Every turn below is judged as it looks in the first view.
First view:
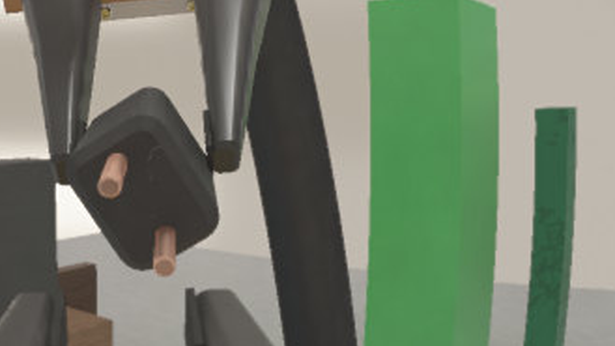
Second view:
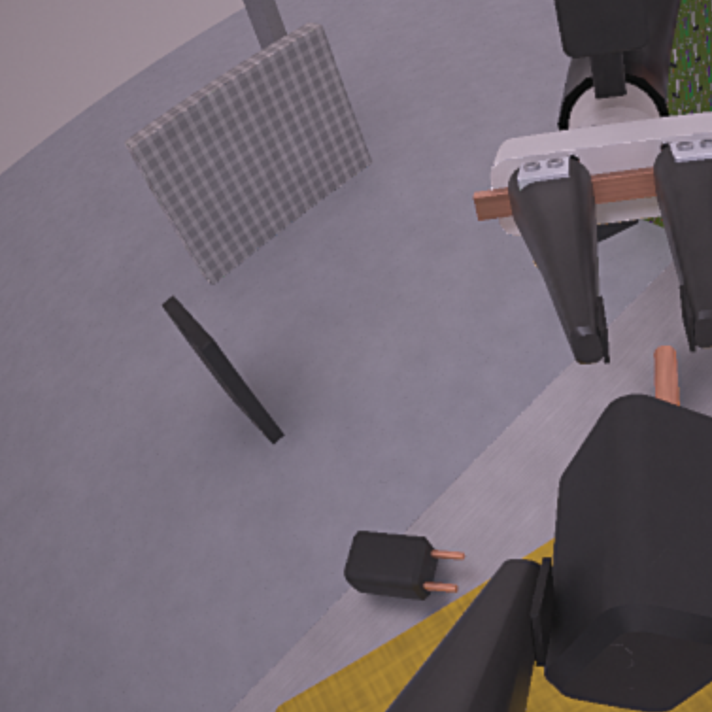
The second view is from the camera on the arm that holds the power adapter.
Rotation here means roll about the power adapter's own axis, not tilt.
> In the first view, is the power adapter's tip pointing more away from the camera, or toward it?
toward
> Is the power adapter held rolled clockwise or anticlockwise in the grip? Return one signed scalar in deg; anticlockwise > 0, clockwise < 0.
27
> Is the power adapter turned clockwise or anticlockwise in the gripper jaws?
anticlockwise
